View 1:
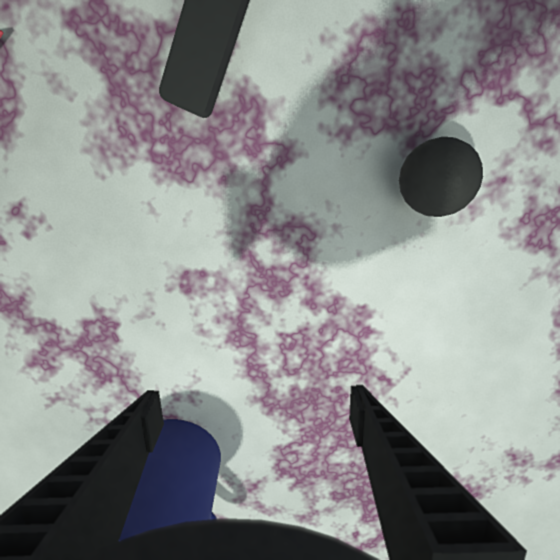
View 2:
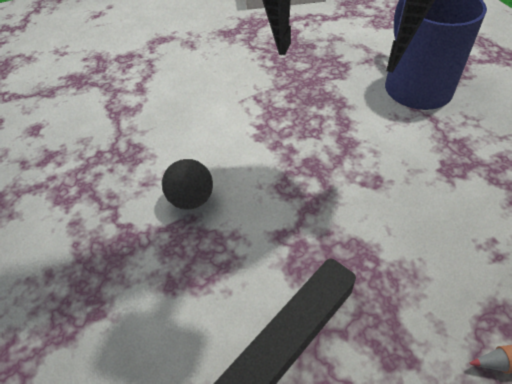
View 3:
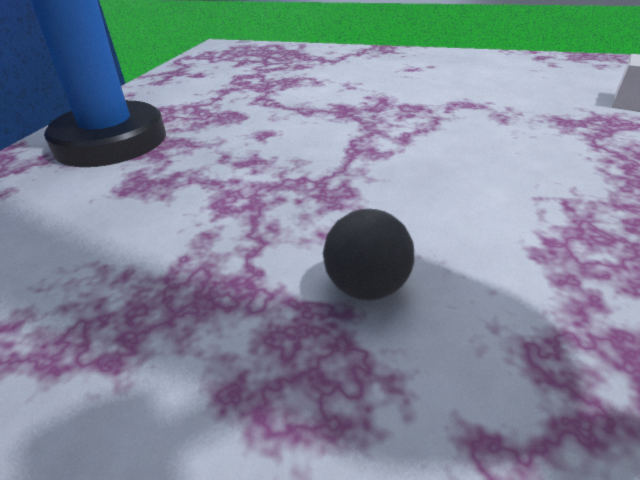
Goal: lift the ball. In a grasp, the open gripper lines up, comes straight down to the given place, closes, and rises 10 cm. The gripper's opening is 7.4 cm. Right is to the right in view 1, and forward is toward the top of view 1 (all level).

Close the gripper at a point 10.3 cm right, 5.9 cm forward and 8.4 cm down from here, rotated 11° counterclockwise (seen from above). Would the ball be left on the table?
Yes.
